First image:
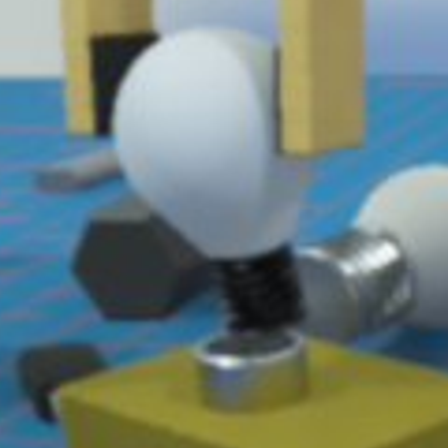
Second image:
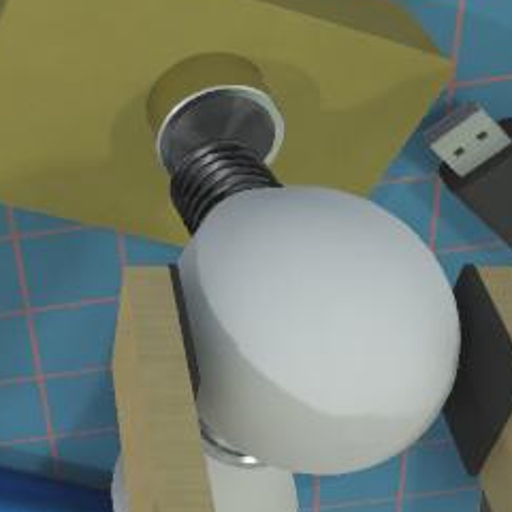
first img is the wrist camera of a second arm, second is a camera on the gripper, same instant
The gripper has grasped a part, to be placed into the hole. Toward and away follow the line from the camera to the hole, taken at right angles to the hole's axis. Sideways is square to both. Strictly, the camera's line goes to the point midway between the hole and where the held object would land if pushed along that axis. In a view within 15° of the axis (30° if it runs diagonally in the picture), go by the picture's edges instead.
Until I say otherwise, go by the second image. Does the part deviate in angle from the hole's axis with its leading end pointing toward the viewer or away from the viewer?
away
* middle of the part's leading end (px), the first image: (267, 322)
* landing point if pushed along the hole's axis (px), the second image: (212, 170)
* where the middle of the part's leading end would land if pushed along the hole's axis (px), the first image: (269, 335)
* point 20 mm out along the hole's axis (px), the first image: (237, 244)
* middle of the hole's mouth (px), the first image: (249, 344)
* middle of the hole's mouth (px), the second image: (221, 140)
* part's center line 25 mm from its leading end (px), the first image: (237, 203)

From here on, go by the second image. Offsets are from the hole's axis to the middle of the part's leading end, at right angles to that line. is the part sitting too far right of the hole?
no

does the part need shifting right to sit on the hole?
yes
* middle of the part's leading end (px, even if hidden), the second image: (216, 179)
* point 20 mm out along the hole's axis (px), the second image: (252, 217)

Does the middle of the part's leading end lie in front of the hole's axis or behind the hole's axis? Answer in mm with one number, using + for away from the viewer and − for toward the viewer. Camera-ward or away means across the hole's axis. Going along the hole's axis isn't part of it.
+5.4

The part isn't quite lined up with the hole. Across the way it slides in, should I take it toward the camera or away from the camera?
toward
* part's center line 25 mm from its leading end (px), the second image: (269, 265)

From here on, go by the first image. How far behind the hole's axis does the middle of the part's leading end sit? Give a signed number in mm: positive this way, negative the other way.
+4.9

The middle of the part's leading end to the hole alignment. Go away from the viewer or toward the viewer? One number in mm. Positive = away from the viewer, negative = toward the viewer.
-4.9
